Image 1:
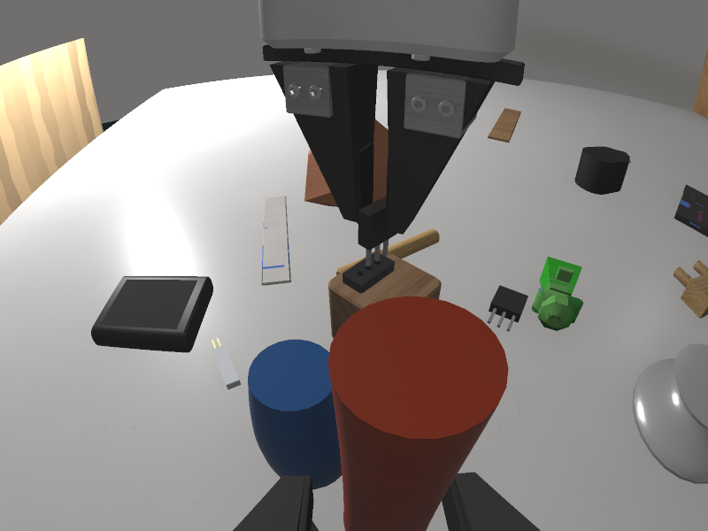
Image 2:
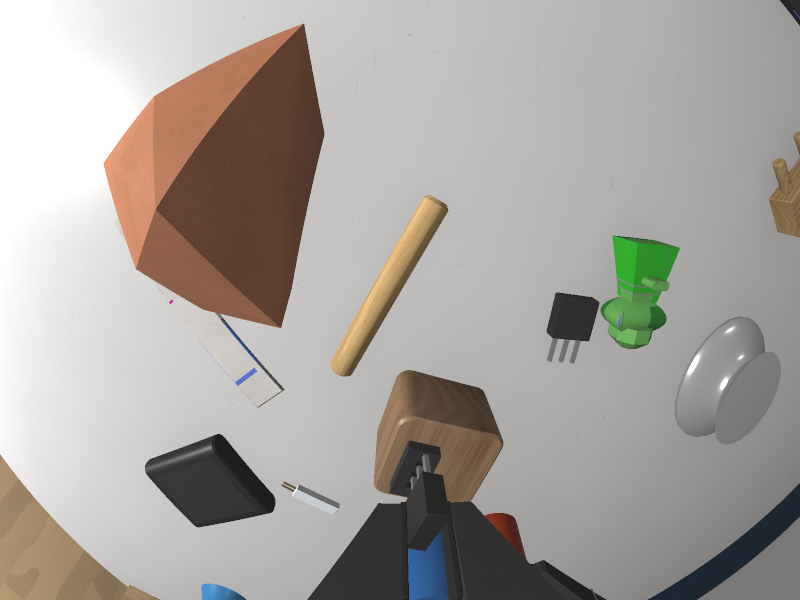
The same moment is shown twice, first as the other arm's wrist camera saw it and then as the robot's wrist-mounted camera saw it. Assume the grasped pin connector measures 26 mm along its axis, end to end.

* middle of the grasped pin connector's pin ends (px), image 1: [376, 259]
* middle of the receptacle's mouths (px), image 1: [369, 267]
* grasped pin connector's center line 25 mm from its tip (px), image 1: [379, 207]
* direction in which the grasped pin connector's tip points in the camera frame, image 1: [-0.01, 0.78, 0.63]
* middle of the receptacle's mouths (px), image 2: [414, 475]
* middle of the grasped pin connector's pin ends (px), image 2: [419, 467]
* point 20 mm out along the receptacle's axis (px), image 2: [417, 523]
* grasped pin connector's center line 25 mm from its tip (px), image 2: [425, 530]
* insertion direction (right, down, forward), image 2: [-0.01, -0.30, 0.95]
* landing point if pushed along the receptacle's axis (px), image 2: [419, 465]
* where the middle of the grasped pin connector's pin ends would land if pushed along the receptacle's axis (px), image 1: [376, 262]
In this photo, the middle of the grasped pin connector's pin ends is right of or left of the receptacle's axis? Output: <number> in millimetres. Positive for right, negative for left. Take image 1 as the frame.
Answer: +3.1
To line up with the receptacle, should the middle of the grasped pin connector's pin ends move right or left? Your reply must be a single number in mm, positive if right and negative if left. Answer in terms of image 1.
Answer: -3.1
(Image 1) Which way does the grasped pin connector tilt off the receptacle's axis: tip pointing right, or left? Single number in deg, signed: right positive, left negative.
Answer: -1
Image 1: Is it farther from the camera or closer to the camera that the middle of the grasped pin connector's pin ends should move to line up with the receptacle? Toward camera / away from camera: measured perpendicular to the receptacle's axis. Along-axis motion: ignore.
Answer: closer
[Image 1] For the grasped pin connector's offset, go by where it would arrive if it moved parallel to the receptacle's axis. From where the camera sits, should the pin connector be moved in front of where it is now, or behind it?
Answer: in front
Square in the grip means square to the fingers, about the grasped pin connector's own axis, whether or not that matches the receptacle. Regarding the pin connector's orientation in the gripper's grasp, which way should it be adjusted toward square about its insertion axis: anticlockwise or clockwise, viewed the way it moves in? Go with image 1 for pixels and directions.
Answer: Anticlockwise
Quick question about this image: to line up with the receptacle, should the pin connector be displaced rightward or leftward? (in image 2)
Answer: It should be displaced leftward.
